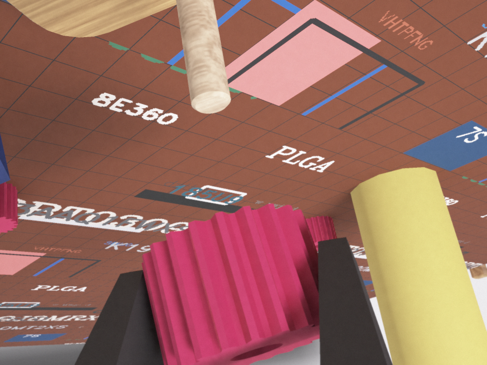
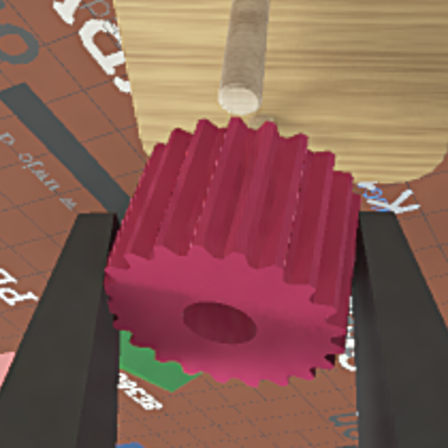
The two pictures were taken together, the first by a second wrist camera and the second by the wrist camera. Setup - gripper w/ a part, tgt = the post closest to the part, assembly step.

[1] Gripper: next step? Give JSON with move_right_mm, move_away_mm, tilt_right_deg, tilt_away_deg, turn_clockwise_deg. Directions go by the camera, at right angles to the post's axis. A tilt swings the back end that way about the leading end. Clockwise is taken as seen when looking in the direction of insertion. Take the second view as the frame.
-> {"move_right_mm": -2.6, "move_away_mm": 4.9, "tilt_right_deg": 7, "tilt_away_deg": 0, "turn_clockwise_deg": 0}
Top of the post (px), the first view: [211, 105]
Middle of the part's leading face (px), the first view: [224, 242]
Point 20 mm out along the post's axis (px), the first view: [230, 223]
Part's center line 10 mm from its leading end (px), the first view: [242, 304]
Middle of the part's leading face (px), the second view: [251, 196]
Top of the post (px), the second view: [239, 101]
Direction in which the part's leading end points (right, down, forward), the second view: [0.19, -0.68, 0.71]
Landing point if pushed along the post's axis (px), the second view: [261, 77]
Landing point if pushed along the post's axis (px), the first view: [206, 122]

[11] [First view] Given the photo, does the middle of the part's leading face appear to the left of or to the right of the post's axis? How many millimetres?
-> 1.4 mm left
